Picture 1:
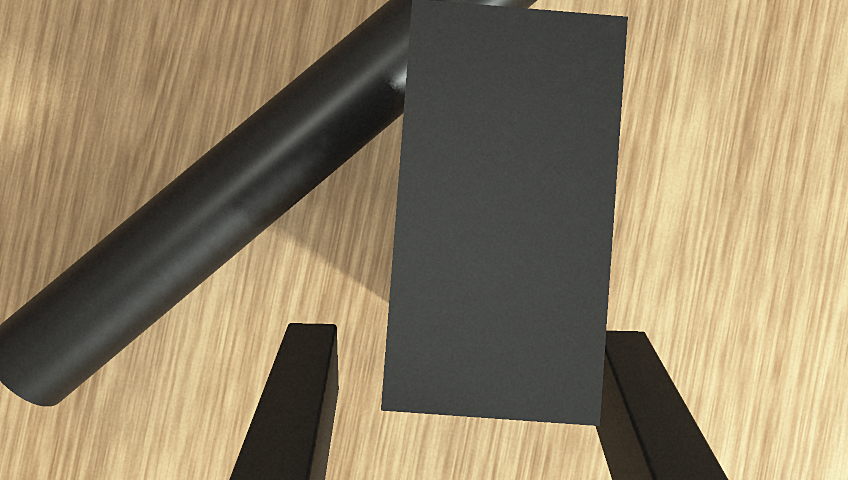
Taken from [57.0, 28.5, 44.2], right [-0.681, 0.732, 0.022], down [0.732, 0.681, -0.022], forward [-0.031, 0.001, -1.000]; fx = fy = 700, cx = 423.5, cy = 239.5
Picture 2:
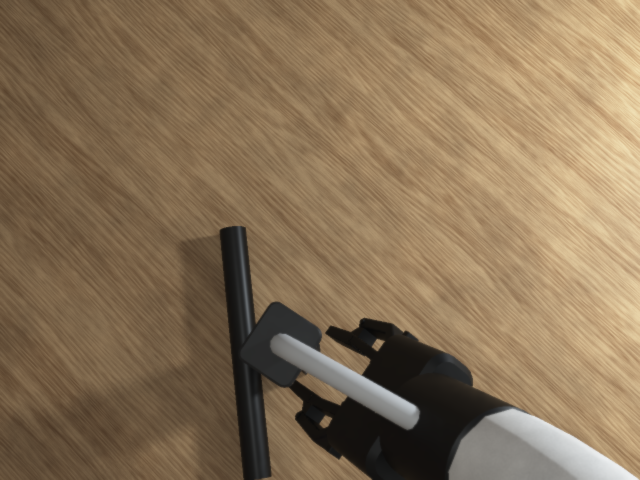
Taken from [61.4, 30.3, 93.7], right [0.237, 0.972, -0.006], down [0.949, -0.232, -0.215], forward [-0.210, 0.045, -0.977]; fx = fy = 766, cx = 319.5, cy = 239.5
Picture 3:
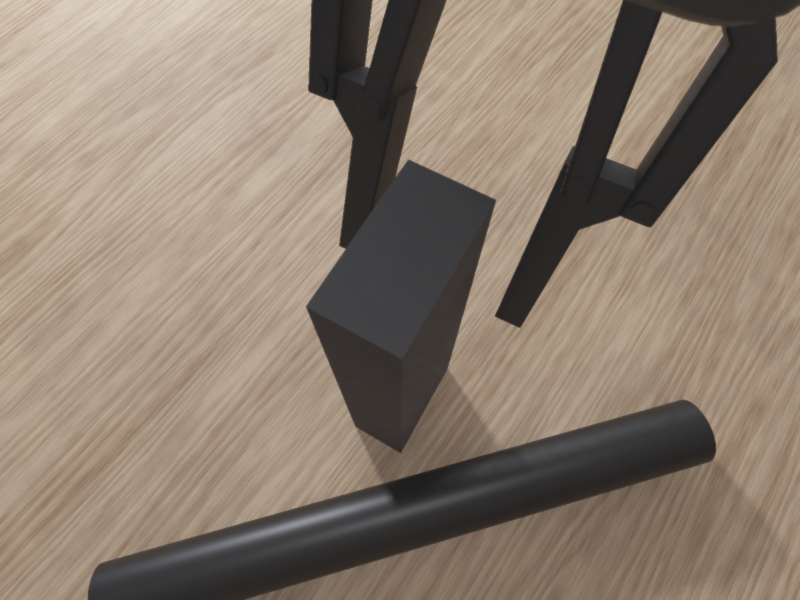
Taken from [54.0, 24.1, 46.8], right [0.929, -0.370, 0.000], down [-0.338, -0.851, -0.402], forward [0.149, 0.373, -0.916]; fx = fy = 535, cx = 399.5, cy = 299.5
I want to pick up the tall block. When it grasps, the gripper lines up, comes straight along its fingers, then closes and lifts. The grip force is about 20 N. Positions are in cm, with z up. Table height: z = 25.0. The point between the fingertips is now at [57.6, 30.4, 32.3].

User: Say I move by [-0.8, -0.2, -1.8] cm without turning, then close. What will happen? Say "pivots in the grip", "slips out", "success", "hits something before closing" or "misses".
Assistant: success

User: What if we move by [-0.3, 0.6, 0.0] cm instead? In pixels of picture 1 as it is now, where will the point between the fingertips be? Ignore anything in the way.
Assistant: [500, 371]

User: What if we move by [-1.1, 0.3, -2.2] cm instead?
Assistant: [506, 316]

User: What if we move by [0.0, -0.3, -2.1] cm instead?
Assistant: [446, 336]

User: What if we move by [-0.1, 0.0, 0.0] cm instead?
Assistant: [467, 359]

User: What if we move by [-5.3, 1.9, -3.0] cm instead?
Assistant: [684, 216]
